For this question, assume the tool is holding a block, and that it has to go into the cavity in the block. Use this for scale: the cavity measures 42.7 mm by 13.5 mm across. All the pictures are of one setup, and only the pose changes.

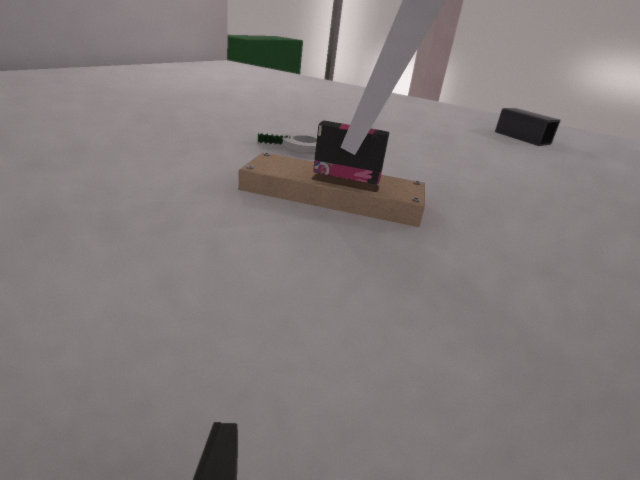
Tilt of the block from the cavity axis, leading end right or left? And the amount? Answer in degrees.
0 degrees

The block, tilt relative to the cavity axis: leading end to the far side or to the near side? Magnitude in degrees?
0 degrees

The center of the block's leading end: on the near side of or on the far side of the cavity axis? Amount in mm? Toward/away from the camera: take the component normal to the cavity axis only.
0.0 mm

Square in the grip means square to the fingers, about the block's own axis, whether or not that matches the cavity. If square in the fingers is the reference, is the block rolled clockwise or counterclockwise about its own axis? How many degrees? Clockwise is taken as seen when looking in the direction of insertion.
0 degrees

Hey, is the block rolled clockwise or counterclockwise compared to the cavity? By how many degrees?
0 degrees
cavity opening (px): (345, 182)

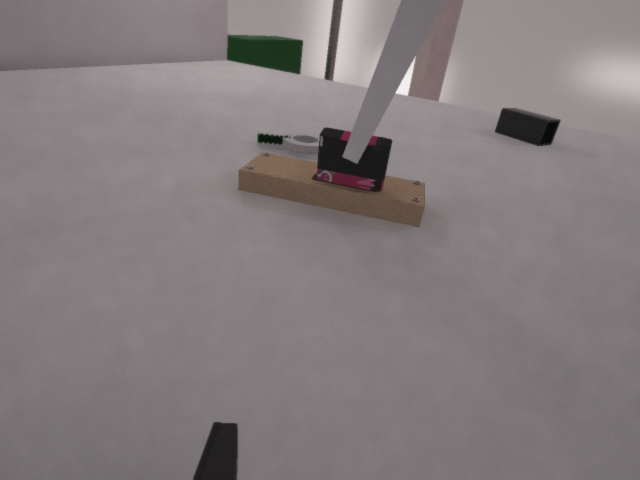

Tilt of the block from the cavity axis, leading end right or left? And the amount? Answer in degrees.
right, 1 degree

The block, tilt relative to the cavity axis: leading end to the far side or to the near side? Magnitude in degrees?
far side, 11 degrees

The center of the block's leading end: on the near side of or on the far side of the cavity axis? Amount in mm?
near side, 0.8 mm

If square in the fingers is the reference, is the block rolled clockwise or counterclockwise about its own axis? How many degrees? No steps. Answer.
0 degrees

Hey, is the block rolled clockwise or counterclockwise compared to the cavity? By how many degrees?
0 degrees
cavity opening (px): (345, 182)

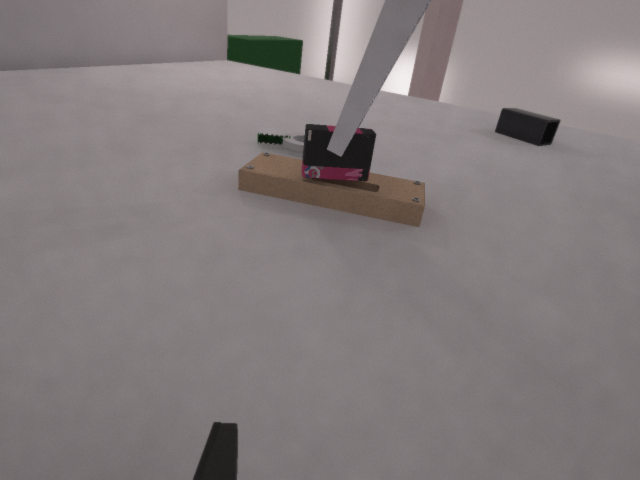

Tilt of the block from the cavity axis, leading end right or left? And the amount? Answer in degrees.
0 degrees

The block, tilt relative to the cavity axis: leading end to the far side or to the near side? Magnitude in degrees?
0 degrees

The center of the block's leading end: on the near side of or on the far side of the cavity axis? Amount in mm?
far side, 0.4 mm

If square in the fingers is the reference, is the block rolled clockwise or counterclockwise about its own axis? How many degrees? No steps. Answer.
counterclockwise, 21 degrees

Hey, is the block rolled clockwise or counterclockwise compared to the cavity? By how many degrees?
counterclockwise, 21 degrees
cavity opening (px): (345, 182)

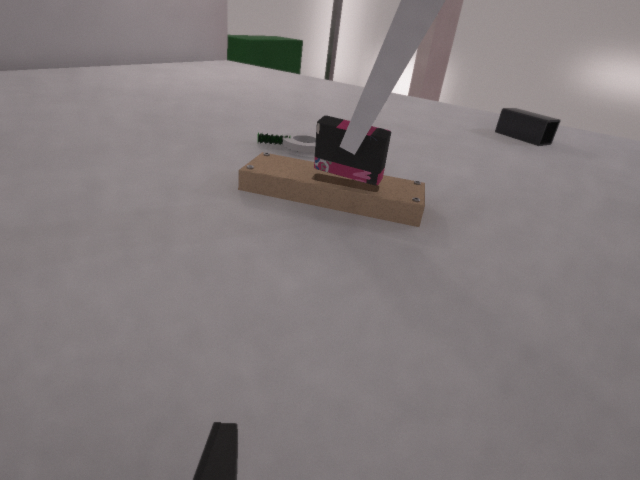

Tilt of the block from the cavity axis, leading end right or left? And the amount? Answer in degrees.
right, 2 degrees

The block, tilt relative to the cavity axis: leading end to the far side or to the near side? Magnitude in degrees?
far side, 10 degrees

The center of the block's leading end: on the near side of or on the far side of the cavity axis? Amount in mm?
near side, 6.2 mm

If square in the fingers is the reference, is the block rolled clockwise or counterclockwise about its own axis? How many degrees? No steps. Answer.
clockwise, 10 degrees

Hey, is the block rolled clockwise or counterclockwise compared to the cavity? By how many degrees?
clockwise, 10 degrees
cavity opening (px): (345, 182)

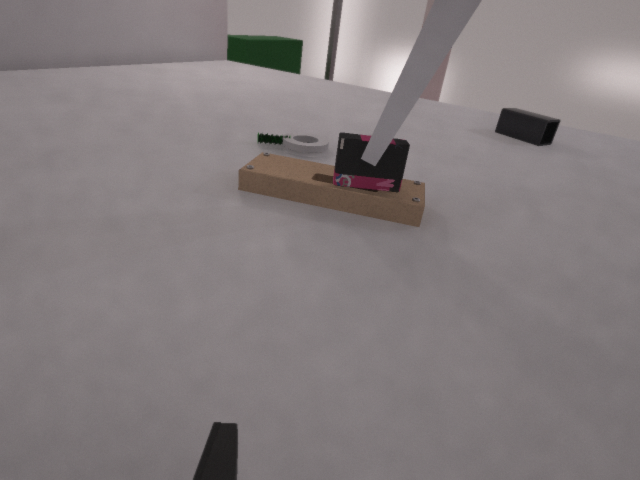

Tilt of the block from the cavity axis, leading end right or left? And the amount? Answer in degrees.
0 degrees

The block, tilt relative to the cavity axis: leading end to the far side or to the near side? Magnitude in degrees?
0 degrees

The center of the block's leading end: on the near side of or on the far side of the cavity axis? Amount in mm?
near side, 0.3 mm

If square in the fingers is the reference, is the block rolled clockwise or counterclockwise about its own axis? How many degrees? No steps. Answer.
counterclockwise, 13 degrees

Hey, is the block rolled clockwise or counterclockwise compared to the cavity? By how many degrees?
counterclockwise, 13 degrees
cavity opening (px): (345, 182)

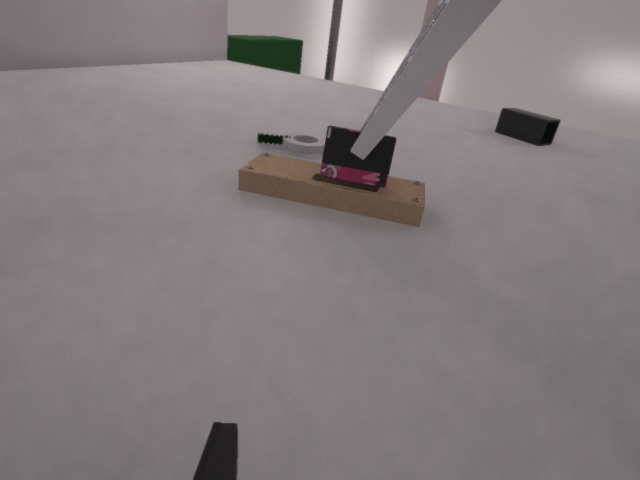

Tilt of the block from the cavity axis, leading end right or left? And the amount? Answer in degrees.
left, 2 degrees

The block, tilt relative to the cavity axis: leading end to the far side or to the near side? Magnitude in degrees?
near side, 10 degrees

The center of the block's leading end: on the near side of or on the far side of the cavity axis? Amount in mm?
near side, 0.2 mm

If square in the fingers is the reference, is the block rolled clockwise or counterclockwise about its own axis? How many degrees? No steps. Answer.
0 degrees

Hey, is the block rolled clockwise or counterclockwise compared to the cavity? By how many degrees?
counterclockwise, 5 degrees
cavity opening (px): (345, 182)
